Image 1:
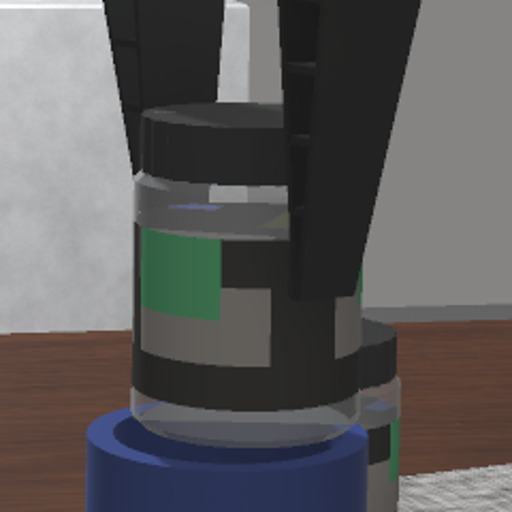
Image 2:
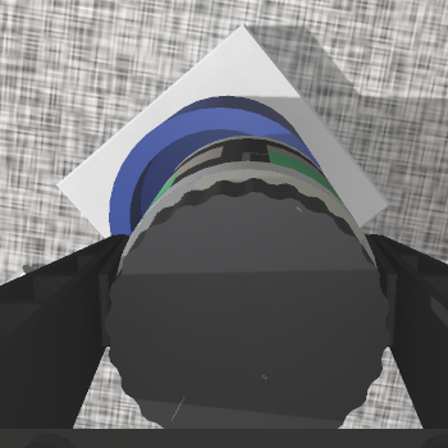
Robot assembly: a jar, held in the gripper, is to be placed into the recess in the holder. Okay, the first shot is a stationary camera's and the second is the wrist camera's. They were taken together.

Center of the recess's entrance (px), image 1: (227, 432)
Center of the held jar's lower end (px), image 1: (245, 420)
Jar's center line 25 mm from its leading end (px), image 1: (246, 307)
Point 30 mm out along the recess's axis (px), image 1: (229, 298)
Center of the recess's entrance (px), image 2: (221, 220)
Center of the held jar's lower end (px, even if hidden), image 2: (247, 225)
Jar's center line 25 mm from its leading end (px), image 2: (247, 254)
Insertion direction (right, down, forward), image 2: [0.00, -0.21, 0.98]
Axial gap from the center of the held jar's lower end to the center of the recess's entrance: 4.4 mm
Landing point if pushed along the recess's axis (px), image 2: (247, 221)
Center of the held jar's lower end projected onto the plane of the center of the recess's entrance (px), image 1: (244, 440)
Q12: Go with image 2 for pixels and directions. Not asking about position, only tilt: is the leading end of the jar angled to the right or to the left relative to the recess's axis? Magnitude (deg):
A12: 0°
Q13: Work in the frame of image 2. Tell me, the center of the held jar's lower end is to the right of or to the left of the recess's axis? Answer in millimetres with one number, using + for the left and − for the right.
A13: -7.4
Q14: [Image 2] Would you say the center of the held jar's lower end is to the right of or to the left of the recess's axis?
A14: Right
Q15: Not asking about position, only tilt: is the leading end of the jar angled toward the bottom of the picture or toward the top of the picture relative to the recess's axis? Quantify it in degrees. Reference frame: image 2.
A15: 0°
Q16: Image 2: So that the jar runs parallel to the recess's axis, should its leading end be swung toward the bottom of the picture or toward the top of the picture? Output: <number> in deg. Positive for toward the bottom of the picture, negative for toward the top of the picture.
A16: 0
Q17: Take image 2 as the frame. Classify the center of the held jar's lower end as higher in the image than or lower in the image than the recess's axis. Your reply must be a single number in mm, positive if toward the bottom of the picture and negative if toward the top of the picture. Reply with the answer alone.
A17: +0.4
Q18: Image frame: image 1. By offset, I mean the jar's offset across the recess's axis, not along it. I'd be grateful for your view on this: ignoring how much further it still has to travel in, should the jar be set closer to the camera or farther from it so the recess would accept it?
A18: farther
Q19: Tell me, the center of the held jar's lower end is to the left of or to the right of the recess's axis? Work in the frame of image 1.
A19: Right
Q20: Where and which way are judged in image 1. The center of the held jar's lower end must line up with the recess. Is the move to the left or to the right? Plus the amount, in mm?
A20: 3.9 mm left
